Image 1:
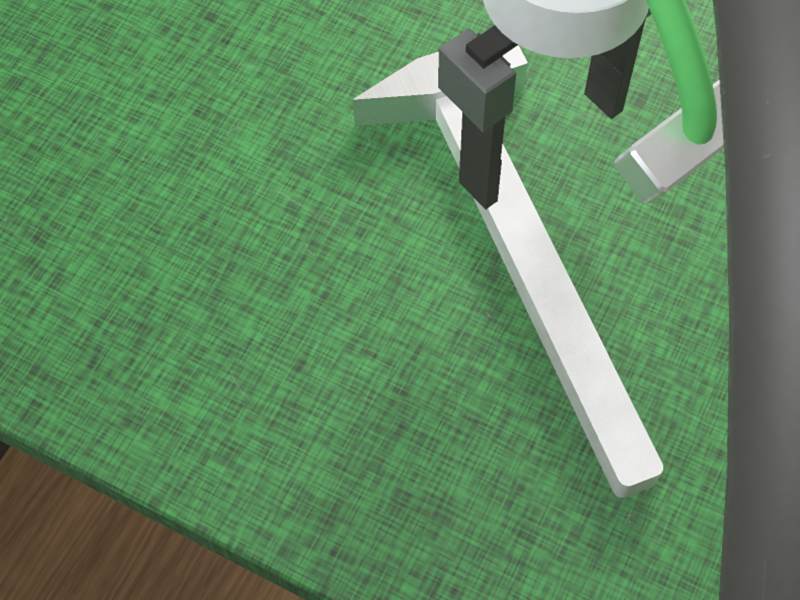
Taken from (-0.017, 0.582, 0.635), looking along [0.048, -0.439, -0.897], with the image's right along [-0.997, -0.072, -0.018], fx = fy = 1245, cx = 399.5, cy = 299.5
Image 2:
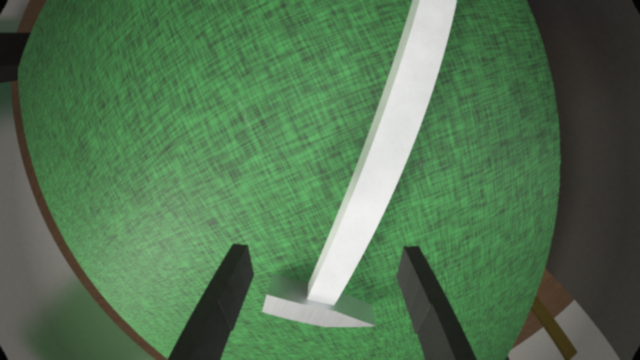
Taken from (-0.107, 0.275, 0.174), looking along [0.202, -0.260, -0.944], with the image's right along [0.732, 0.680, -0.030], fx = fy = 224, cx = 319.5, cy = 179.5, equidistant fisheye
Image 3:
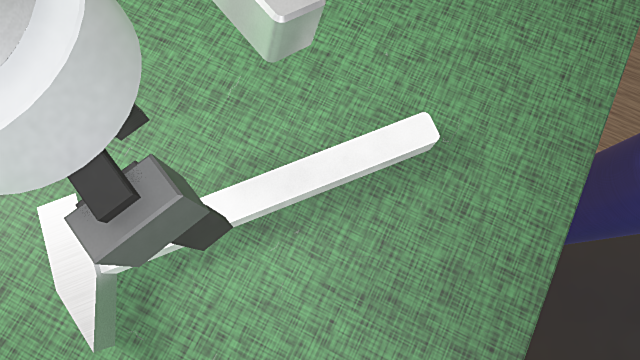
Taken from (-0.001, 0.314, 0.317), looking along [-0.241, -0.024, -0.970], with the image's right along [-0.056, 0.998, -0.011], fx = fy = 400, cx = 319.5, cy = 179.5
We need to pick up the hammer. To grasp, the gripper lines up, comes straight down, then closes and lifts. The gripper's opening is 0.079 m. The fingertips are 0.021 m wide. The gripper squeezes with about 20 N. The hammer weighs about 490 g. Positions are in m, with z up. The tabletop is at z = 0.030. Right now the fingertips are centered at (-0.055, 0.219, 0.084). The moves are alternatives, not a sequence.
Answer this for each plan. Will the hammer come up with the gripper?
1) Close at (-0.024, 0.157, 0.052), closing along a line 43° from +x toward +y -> No
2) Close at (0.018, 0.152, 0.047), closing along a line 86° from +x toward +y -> Yes
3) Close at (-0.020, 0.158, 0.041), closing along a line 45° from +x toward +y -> Yes
